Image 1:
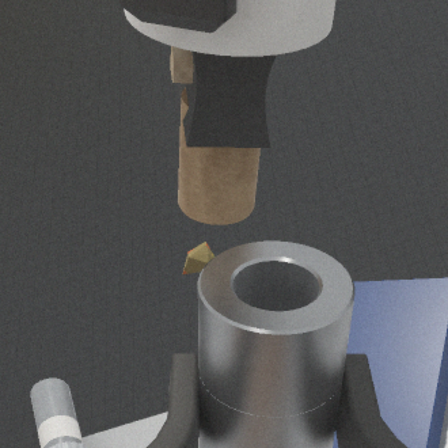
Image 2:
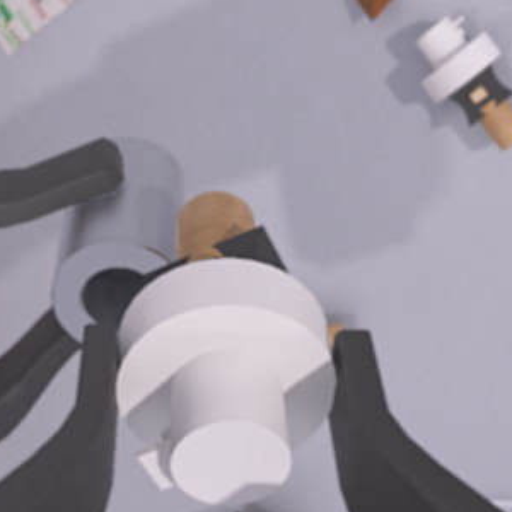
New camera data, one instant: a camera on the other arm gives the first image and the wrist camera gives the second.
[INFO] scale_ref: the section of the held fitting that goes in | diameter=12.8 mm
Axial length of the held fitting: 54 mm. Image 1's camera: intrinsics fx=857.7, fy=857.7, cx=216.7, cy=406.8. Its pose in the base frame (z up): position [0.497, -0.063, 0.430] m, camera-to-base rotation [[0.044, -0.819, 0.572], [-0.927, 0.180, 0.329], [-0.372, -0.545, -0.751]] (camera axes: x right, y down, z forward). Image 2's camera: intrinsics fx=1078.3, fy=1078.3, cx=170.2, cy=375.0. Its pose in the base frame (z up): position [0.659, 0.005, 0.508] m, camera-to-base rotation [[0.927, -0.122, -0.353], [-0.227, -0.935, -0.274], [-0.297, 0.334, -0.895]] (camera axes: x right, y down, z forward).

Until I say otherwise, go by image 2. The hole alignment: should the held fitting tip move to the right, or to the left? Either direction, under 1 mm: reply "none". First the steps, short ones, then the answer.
Leading end at [215, 223], hole at [119, 300]
Gap along the axis ≈ 1.0 mm
Pushed straight in, it lands at [214, 220]
Its miss has a component of 93.6 px to the right
Scale that way ≈ 5.96 px/mm
Offset = 93.6 / 5.96 = 15.7 mm
So: Left
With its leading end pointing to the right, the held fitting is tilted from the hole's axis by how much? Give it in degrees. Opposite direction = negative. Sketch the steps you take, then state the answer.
Leading end at [215, 223]
50 mm back along its center line: [229, 440]
If it were straight, that would be at [225, 425]
The difference has a component of 4.9 px to the right
At about 7.87 px/mm, that's 4.9 / 7.87 = 0.6 mm
Its tail end leans asin(0.6 / 50) = 1° that way, so its leading end points to the left
So: -1
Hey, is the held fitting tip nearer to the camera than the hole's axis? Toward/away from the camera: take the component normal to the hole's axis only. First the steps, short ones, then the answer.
Image 2: leading end at [215, 223], hole at [119, 300]
Image 1: leading end at [216, 205], hole at [276, 282]
Let g be the gap along the axis, d the offset away from image 2's camera, and s the offset to the right in image 2
s ≈ 15.7 mm
In image 2 it looks -13.8 mm out along the axis: 0.57 g + 0.82 d - 0.06 s = -13.8
In image 1 it looks 12.3 mm out along the axis: 0.82 g - 0.17 d + 0.55 s = 12.3
Solving: g = 1.1 mm, d = -16.4 mm
So: Yes
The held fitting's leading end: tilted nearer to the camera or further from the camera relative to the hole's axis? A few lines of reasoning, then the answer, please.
If it were straight, the held fitting would be seen about 30° from end-on
It's seen about 33° from end-on
Its tail end leans 33 - 30 = 3° further from the camera, so its leading end points nearer to the camera
So: Nearer
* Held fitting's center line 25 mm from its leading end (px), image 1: [226, 55]
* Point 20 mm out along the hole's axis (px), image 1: [284, 160]
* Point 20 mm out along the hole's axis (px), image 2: [114, 372]
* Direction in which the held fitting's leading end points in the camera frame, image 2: [-0.01, -0.66, 0.75]
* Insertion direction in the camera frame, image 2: [0.01, -0.62, 0.78]
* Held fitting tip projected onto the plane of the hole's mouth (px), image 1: [215, 210]
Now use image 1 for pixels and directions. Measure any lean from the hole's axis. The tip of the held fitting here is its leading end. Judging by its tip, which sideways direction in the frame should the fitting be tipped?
Right
